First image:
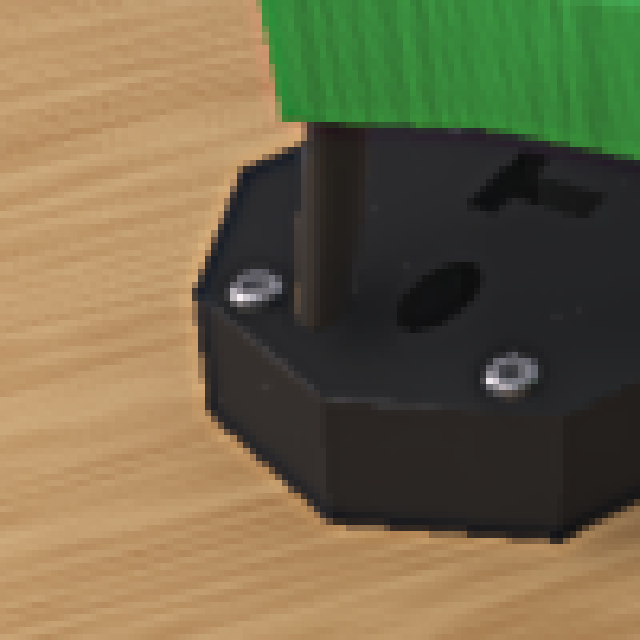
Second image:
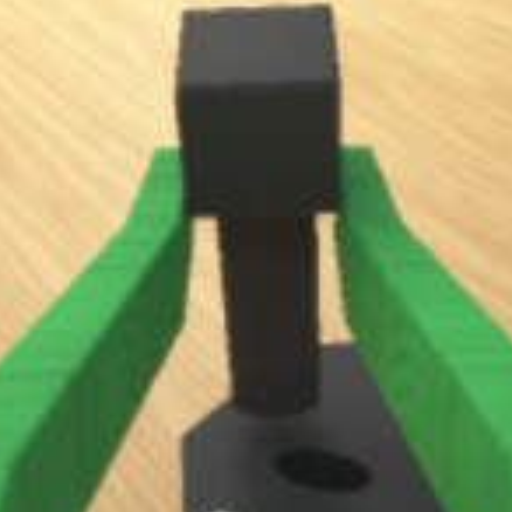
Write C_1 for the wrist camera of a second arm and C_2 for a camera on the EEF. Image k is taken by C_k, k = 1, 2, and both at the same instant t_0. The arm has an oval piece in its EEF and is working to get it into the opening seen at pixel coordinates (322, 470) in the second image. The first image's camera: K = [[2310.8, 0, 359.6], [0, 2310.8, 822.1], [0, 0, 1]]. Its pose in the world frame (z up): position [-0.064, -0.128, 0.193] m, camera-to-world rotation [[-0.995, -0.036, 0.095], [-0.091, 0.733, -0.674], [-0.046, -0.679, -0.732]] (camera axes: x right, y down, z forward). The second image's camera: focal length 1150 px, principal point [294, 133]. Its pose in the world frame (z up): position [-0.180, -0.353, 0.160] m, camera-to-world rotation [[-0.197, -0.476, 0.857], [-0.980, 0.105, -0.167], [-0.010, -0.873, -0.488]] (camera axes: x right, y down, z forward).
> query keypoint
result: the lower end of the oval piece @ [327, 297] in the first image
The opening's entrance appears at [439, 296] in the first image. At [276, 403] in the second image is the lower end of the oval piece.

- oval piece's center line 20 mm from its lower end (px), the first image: [334, 164]
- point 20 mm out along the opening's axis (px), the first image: [435, 160]
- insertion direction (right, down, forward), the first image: [0.05, 0.68, 0.73]
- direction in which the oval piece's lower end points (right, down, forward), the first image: [-0.06, 0.64, 0.76]
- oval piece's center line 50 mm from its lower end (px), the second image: [264, 178]
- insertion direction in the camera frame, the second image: [0.01, 0.87, 0.49]
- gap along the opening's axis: 3 mm
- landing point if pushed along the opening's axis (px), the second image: [277, 416]
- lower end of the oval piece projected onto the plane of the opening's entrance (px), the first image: [328, 317]
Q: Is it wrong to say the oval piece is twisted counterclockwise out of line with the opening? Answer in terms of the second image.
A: No
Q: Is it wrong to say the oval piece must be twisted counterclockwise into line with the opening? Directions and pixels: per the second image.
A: Yes
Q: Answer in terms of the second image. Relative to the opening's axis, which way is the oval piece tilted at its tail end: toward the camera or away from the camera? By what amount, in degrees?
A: toward, 7°
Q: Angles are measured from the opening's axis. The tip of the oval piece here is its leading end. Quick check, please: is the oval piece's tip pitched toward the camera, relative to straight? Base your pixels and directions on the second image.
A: No
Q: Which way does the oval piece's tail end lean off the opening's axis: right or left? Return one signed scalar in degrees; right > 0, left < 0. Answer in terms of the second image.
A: -1
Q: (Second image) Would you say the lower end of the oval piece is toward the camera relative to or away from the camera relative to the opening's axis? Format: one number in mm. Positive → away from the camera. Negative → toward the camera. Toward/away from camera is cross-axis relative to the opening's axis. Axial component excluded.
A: 13
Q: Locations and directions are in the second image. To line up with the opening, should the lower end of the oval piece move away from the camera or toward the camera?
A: toward
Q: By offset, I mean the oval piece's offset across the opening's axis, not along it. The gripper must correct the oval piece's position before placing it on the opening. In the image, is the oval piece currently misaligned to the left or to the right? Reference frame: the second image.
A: To the left
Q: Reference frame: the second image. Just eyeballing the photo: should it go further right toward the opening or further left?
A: It should go further right.
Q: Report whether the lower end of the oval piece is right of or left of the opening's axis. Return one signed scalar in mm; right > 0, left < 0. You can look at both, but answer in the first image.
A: -15
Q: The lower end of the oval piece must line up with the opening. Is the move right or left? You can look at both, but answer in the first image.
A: right
